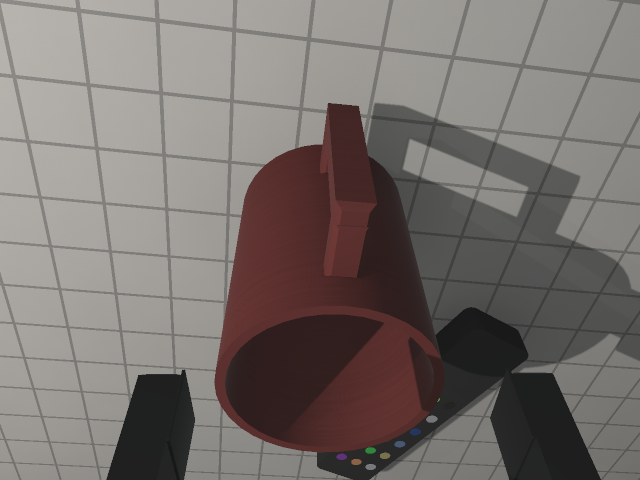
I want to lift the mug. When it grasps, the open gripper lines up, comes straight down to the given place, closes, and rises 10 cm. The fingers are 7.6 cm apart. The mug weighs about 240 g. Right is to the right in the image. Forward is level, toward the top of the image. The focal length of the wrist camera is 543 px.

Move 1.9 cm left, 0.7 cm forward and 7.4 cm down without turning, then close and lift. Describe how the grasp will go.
It's held firmly, and lifts cleanly.
